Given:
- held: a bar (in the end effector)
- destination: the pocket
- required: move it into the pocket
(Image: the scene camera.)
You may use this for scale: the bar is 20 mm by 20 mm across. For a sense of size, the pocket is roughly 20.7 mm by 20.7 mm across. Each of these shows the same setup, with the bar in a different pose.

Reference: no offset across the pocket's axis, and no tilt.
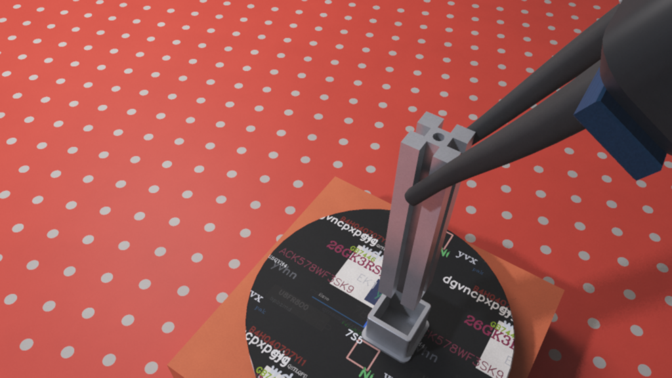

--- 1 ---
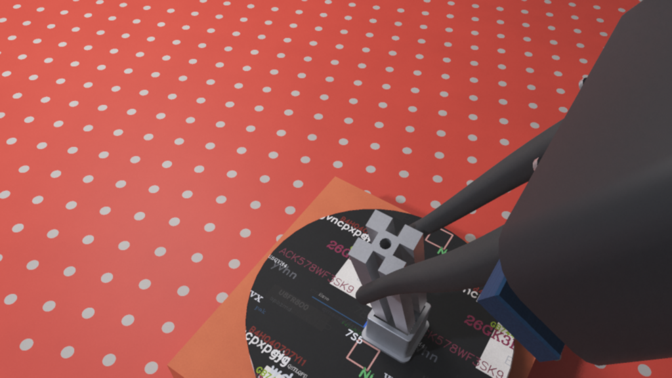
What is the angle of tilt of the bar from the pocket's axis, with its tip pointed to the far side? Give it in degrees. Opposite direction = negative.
17.9
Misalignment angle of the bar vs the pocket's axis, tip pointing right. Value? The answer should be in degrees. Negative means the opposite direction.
5.9
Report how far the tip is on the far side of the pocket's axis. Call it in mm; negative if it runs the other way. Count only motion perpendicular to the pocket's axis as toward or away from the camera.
0
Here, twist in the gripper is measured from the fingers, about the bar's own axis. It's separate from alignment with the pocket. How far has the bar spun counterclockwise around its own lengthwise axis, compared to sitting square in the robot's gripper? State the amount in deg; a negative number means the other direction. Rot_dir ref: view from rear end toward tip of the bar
-0.1
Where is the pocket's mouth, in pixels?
(399, 310)

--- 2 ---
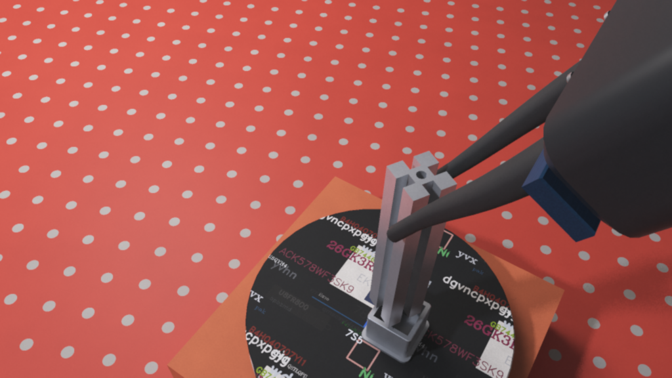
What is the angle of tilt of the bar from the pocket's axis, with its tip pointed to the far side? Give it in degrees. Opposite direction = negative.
0.0
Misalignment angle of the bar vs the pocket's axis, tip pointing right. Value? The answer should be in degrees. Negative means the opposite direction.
0.0
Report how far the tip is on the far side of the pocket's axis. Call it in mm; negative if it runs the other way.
1
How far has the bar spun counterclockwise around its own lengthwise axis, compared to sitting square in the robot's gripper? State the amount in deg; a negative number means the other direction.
-30.4
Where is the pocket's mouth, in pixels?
(399, 310)

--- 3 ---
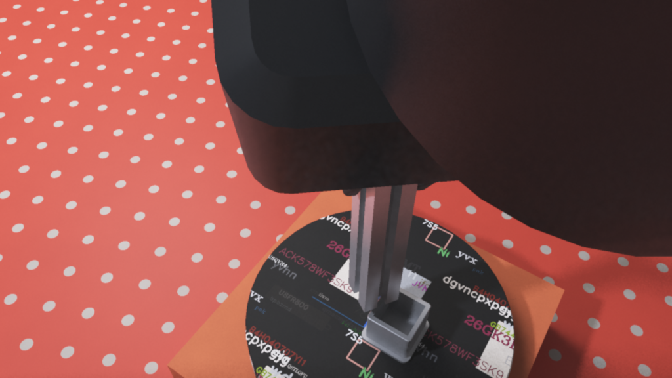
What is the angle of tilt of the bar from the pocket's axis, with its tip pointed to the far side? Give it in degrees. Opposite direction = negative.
-1.6
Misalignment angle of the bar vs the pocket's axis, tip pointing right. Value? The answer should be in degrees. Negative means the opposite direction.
1.1
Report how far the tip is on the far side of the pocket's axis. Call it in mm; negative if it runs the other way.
6
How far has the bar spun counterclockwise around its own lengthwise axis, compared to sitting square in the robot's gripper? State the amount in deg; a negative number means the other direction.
16.2
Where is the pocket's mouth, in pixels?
(399, 310)

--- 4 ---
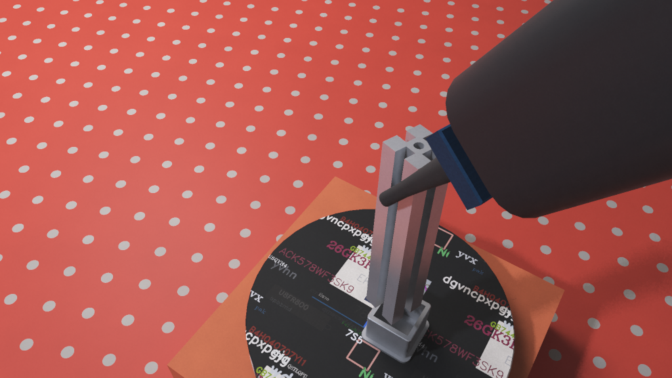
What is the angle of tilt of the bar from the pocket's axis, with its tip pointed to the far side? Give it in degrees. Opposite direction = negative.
-5.8
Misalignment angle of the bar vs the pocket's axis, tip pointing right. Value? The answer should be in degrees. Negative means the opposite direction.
1.3
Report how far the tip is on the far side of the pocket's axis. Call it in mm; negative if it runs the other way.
-3
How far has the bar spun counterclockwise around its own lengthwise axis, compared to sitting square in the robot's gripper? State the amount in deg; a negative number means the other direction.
0.1
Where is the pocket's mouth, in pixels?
(399, 310)

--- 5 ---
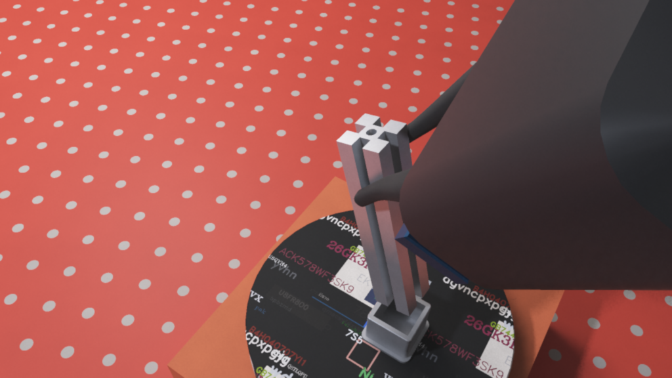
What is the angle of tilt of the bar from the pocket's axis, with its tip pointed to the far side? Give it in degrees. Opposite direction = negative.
-4.5
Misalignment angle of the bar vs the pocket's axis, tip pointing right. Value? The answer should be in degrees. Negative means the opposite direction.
14.3
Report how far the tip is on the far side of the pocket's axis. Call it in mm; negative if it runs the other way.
0
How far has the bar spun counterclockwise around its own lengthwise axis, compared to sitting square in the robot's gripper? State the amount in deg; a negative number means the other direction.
1.4
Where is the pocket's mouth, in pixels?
(399, 310)

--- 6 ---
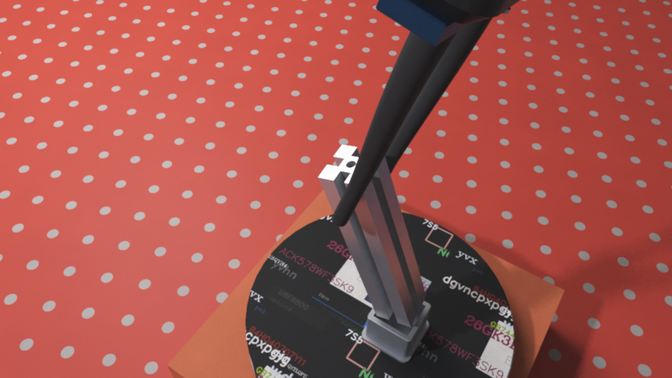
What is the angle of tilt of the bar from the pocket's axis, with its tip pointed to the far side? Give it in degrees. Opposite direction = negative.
-0.5
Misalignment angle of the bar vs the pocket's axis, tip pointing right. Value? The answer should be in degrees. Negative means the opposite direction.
18.2
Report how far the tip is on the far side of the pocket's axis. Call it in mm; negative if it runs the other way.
0
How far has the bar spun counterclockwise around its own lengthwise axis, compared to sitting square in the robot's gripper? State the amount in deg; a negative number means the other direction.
-3.2
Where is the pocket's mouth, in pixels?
(399, 310)
